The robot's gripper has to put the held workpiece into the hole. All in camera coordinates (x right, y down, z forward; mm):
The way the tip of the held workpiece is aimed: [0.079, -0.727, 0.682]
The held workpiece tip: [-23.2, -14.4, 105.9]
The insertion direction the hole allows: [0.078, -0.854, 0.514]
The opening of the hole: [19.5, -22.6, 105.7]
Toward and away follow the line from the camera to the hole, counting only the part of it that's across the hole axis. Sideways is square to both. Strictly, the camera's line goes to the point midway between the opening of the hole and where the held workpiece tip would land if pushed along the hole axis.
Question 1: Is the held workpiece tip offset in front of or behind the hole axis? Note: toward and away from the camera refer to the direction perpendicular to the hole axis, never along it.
Behind
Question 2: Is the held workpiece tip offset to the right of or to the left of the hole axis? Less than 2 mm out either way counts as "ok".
Left
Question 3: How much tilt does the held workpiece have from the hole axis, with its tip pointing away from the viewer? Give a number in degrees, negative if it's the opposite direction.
12
